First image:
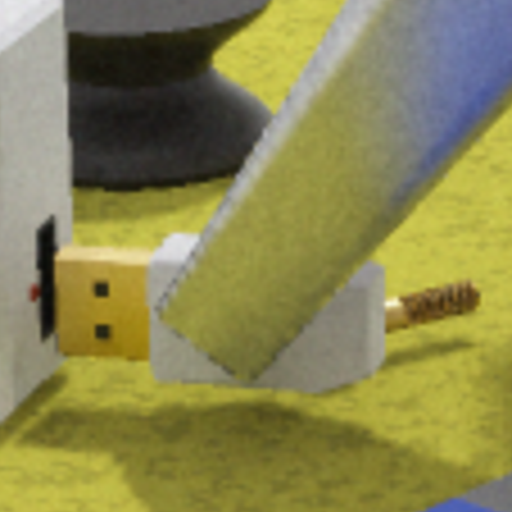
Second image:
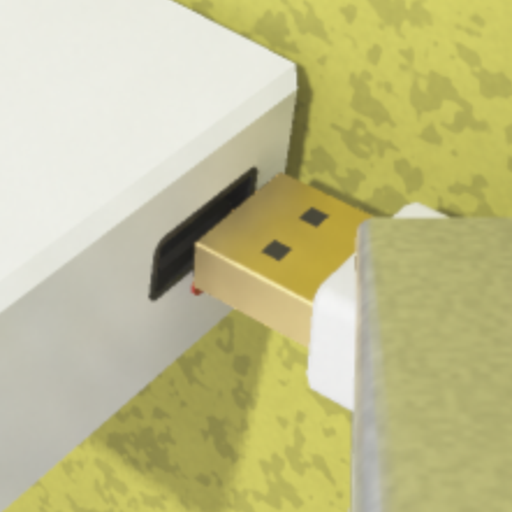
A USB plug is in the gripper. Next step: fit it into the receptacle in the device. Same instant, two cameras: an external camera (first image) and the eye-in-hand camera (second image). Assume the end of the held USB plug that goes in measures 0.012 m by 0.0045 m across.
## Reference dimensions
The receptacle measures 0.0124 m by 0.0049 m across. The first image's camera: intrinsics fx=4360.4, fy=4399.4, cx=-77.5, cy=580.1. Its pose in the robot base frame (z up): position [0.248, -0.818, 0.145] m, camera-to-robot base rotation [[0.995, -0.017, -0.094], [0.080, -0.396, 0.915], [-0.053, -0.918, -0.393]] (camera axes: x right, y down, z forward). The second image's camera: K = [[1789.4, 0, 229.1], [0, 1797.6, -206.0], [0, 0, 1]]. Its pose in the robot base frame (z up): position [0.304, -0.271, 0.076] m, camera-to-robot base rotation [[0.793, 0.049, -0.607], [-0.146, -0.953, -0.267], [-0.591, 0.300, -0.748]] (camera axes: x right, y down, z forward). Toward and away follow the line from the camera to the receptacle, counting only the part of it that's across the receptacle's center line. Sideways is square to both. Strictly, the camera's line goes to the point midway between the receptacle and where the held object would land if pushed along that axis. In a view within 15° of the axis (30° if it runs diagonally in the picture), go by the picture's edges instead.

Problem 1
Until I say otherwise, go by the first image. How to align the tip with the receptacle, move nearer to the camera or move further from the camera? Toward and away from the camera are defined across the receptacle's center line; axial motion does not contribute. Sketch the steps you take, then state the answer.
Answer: The first image: tip at [60, 299], receptacle at [48, 278]
The second image: tip at [236, 226], receptacle at [204, 232]
Let g be the gap along the axis, d the offset away from the first image's camera, and s the offset downward in the first image
s ≈ 2.3 mm
In the first image it looks 1.6 mm out along the axis: 0.94 g + 0.35 d = 1.6
In the second image it looks -1.7 mm across the axis (down is positive): -0.91 d - 0.41 s = -1.7
Solving: g = 1.4 mm, d = 0.8 mm
Answer: nearer

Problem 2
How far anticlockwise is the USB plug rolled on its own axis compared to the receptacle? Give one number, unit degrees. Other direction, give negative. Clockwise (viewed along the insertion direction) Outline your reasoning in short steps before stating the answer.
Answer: Across its tip, its midline runs from [58, 250] to [62, 348]
Matched to the receptacle, that would run from [58, 250] to [62, 349]
So it's rolled about 1° anticlockwise
Answer: 1

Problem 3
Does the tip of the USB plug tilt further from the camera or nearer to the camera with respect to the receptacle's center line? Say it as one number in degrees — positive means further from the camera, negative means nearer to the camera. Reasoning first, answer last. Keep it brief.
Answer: Tip at [60, 299]
30 mm back along its center line: [312, 317]
If it were straight, that would be at [308, 322]
The difference has a component of 4.4 px further from the camera
At about 2.63 px/mm, that's 4.4 / 2.63 = 1.7 mm
Its back end leans asin(1.7 / 30) = 3° that way, so its tip points nearer to the camera
Answer: -3
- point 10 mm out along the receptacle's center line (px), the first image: [129, 285]
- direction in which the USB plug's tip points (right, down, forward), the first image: [-0.94, -0.09, 0.32]
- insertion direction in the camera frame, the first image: [-0.92, -0.11, 0.37]
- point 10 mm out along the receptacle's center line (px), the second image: [305, 291]
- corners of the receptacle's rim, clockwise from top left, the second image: [160, 246], [252, 173], [245, 219], [154, 294]
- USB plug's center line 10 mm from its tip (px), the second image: [338, 279]
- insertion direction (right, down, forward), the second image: [-0.80, -0.34, 0.49]
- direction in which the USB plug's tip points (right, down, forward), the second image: [-0.81, -0.29, 0.52]
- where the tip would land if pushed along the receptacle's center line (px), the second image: [222, 218]
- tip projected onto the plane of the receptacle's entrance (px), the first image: [48, 298]
